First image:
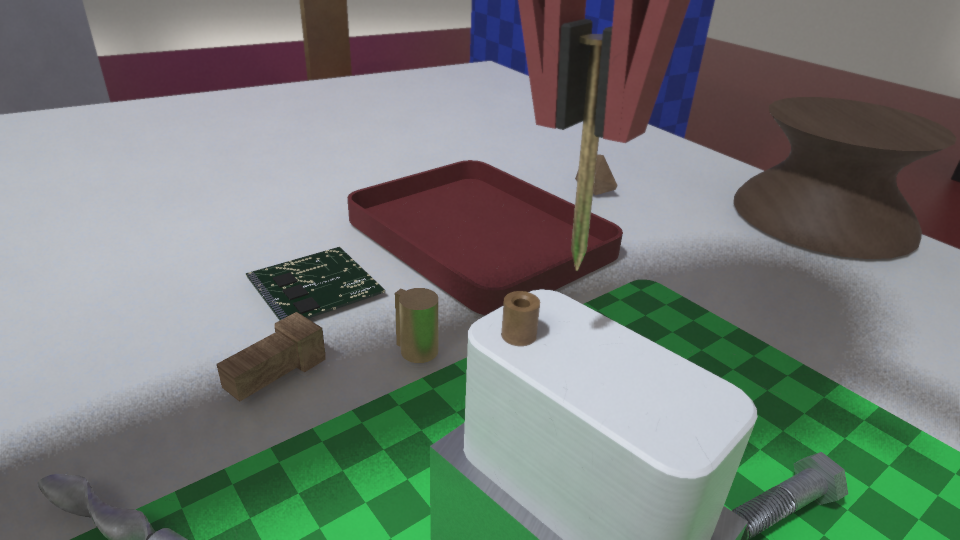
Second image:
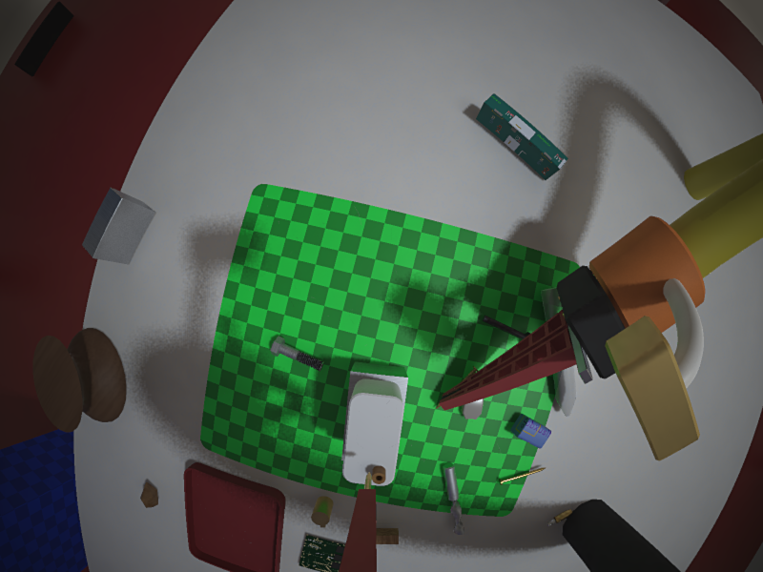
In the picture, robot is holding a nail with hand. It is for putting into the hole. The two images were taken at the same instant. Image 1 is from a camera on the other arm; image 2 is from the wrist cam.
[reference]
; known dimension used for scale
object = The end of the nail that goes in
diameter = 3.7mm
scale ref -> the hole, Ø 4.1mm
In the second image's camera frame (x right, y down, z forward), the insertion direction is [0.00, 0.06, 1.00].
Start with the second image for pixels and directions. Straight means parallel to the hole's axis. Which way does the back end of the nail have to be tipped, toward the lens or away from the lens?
Toward the lens

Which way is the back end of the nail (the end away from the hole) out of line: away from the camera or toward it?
Away from the camera

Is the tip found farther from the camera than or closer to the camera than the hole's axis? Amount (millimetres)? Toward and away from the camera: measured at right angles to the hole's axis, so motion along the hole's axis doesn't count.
Closer, 10 mm

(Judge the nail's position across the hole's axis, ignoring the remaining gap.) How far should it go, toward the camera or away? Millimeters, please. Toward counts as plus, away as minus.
-10 mm

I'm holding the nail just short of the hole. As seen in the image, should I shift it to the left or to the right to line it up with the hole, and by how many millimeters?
To the right, 6 mm
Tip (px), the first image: (576, 270)
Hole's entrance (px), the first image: (522, 301)
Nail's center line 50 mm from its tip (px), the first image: (599, 44)
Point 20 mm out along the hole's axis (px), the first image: (528, 229)
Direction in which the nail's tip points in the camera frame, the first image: [-0.02, 0.88, 0.48]
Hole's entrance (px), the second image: (378, 478)
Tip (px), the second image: (369, 472)
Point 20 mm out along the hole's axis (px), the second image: (378, 494)
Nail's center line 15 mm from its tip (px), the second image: (367, 485)
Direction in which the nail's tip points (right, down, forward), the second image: [0.03, 0.01, 1.00]
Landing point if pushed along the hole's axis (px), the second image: (370, 464)
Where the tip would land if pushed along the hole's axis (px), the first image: (571, 308)
